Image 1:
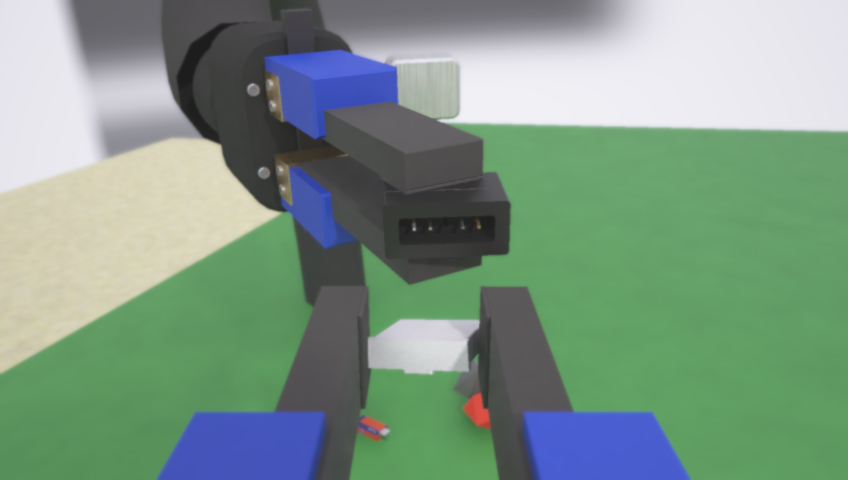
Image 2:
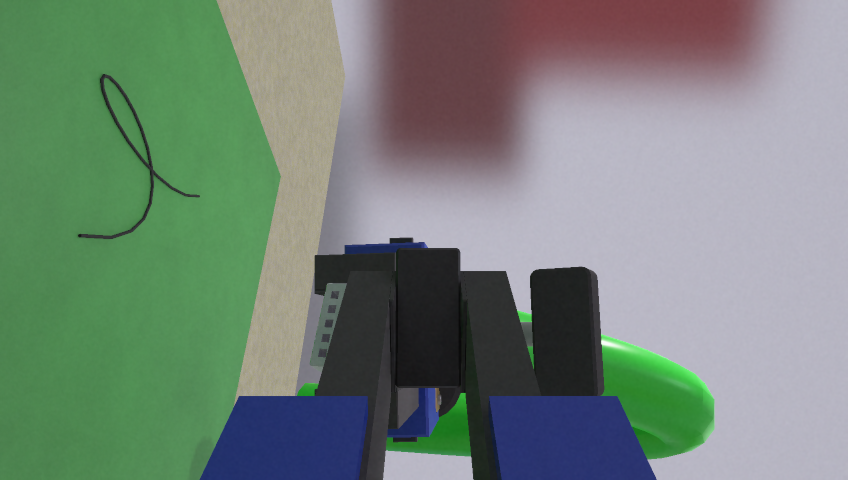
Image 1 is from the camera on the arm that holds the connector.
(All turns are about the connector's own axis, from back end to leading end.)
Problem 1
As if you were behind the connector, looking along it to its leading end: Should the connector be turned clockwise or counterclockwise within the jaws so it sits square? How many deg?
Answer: 4° clockwise

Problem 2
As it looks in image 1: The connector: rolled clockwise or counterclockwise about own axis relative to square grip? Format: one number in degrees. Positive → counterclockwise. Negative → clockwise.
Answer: 4

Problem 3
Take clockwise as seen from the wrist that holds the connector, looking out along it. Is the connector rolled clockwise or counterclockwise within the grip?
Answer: counterclockwise

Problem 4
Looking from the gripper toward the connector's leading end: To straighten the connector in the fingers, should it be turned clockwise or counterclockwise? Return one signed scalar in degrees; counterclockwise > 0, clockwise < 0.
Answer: -4

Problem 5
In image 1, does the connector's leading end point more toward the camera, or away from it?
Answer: away

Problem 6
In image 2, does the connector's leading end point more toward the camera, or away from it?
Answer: toward
